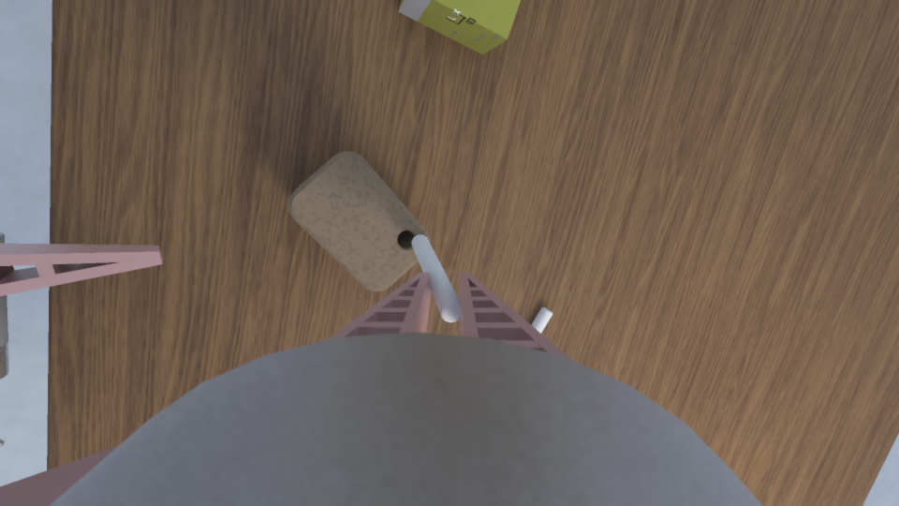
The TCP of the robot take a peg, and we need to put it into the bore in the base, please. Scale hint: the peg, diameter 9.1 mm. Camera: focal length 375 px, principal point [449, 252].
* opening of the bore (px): [406, 239]
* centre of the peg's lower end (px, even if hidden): [419, 241]
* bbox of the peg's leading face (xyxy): [412, 235, 426, 247]
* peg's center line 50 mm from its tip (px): [441, 289]
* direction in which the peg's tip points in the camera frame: [-0.26, -0.43, 0.87]
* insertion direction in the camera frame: [-0.30, -0.25, 0.92]
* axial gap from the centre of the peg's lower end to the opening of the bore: 1 mm
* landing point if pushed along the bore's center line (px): [419, 241]
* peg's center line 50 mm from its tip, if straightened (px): [446, 267]
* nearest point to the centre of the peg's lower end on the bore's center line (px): [406, 240]
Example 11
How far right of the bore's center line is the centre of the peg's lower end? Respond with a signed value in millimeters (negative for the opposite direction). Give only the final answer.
7
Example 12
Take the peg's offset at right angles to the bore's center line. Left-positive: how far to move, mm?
7 mm
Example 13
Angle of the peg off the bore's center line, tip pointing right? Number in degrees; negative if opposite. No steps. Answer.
2
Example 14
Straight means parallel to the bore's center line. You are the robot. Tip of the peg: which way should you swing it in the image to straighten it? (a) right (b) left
b
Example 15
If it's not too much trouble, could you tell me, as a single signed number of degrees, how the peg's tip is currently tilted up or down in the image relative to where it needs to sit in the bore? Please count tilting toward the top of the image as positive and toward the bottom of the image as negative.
+11°
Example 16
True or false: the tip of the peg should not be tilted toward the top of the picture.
True
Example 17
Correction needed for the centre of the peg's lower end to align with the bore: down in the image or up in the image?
up
